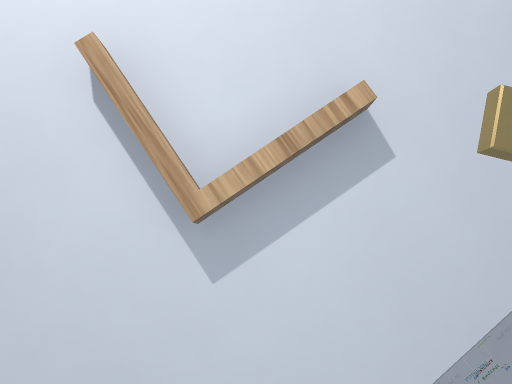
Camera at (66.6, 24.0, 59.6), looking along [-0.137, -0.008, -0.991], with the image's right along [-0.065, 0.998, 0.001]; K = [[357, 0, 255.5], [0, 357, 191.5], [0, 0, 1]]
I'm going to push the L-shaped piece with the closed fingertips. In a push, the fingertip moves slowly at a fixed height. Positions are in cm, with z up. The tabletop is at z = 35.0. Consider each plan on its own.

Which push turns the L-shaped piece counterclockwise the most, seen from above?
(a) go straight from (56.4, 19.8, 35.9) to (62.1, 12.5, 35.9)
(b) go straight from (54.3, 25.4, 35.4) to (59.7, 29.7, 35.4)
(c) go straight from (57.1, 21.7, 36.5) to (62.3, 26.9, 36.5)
(a)

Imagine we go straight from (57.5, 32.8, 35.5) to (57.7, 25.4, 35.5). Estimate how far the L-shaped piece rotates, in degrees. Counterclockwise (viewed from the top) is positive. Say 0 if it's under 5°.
22

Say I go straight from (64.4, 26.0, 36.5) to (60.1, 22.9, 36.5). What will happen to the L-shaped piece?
It slides, and turns counterclockwise by about 5° (seen from above).

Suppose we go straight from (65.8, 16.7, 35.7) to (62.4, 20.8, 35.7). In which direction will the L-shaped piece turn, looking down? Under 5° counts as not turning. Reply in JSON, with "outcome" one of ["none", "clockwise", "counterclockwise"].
{"outcome": "counterclockwise"}

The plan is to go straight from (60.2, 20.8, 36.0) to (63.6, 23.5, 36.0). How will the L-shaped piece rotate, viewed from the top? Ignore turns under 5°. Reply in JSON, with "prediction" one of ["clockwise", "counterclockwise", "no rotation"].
{"prediction": "no rotation"}

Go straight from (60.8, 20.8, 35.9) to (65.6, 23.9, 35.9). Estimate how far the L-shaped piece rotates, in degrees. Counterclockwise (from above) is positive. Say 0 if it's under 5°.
0

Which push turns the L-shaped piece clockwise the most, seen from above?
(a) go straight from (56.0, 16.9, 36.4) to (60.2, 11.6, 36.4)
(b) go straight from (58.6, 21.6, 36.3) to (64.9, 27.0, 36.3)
(b)

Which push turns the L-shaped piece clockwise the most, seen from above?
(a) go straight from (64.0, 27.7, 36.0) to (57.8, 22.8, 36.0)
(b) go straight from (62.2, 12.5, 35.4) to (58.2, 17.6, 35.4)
(b)
